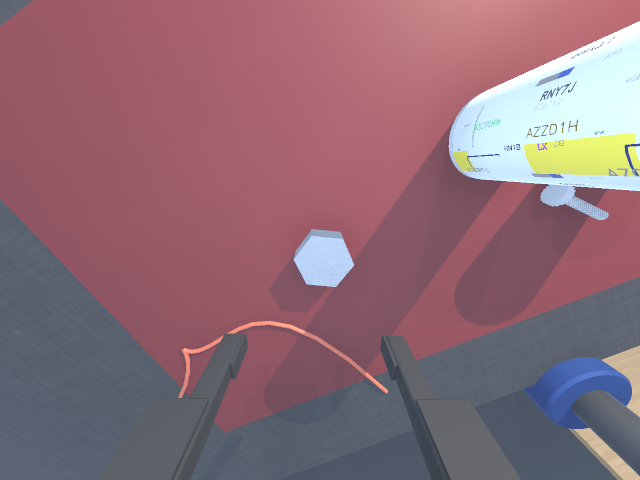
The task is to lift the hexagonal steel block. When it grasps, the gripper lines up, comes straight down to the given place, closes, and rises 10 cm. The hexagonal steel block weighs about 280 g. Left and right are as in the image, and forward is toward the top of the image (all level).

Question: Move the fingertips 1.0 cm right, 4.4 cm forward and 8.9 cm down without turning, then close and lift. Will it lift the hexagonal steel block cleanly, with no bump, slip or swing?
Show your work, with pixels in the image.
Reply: Open fingertips: [284, 221] and [368, 223]
Their height above the table: 0.7 cm
Way in: clear.
Between the pads: nothing. They close 0.3 cm to the side of it.
Answer: No

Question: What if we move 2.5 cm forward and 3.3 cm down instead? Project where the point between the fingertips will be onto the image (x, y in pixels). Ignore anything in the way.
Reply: [314, 271]

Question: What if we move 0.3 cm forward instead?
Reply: [314, 336]

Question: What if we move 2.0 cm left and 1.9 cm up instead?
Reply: [269, 371]

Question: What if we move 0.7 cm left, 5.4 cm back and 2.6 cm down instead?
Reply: [306, 373]
